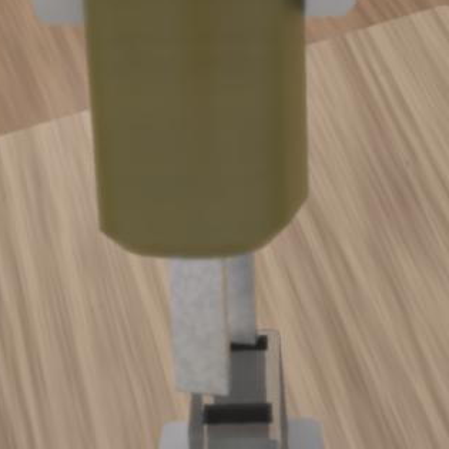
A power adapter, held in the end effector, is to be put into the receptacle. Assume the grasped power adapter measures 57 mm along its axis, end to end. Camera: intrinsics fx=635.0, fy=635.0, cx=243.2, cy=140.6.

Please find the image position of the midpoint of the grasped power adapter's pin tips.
(219, 365)

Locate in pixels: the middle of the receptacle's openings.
(237, 375)

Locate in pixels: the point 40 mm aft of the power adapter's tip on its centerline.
(204, 40)

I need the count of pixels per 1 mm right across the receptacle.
8.0

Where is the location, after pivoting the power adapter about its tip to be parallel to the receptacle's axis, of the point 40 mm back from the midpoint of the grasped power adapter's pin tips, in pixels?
(202, 46)

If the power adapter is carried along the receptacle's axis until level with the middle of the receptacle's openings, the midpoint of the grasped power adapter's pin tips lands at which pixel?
(220, 375)

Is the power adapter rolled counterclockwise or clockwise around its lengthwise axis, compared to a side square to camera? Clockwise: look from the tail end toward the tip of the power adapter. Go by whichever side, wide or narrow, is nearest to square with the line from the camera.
Clockwise

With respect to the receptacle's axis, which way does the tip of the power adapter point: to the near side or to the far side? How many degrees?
Near side, 11 degrees

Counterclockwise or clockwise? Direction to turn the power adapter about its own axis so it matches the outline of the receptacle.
Counterclockwise

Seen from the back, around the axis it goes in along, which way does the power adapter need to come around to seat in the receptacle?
Counterclockwise

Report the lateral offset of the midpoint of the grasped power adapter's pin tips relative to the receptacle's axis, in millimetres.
2.2 mm
